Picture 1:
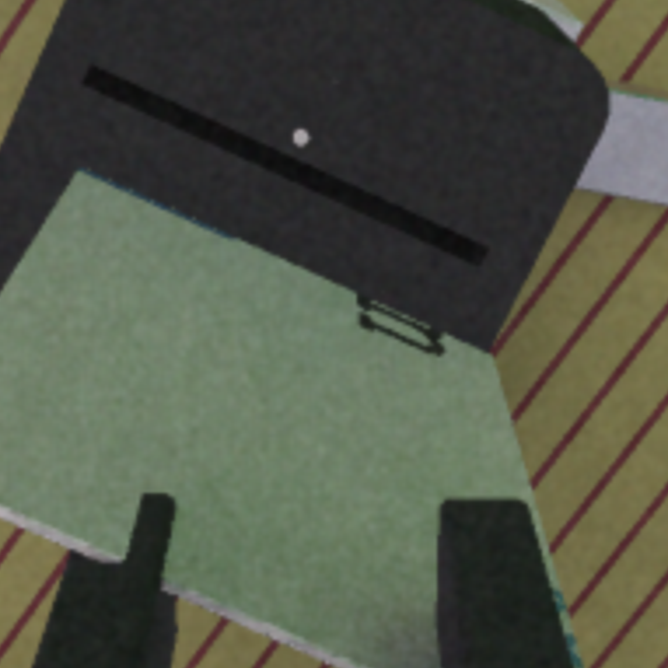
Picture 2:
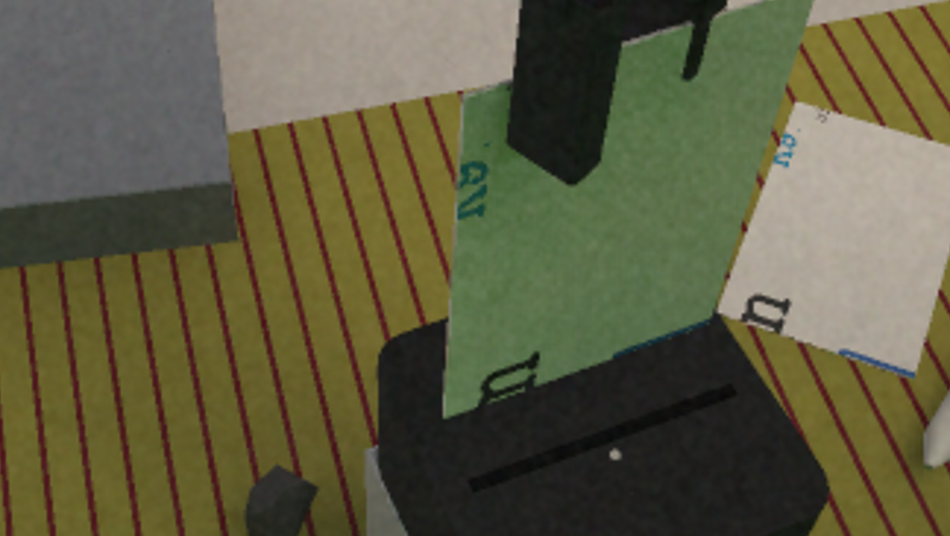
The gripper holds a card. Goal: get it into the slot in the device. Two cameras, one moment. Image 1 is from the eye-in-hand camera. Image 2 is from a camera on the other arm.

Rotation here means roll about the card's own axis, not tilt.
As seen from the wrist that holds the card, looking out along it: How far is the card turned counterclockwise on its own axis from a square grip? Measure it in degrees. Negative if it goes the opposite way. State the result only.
-24.7
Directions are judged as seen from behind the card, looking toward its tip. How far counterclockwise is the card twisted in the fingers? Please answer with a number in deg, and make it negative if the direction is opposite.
-24.7
